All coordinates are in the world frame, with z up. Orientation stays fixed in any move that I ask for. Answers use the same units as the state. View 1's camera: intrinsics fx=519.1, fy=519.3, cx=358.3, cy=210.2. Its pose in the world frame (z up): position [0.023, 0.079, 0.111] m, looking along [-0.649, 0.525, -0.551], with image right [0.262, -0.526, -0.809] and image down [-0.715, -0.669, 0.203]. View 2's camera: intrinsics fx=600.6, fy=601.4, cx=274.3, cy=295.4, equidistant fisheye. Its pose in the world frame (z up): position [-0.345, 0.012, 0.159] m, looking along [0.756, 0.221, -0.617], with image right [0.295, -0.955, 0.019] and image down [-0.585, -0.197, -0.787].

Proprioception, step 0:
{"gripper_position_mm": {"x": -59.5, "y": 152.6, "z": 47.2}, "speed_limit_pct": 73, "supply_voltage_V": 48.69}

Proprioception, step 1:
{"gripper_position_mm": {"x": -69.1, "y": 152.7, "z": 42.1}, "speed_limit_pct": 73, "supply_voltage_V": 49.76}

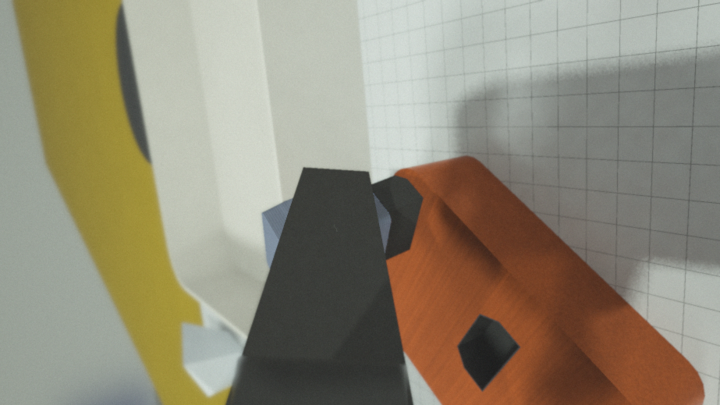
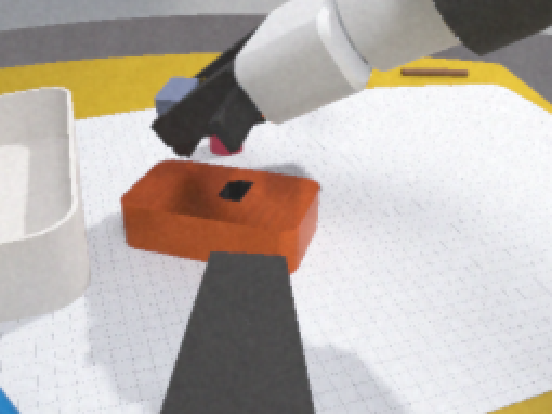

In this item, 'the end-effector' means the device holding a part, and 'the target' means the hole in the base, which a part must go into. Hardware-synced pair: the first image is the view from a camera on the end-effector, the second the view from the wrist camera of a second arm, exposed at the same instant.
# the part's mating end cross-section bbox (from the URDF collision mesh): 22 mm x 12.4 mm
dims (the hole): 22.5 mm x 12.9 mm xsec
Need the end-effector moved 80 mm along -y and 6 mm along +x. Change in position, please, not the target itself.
{"x": 6.0, "y": -80.0, "z": 0.0}

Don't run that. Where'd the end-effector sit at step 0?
{"x": -59.5, "y": 152.6, "z": 47.2}

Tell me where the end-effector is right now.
{"x": -69.1, "y": 152.7, "z": 42.1}
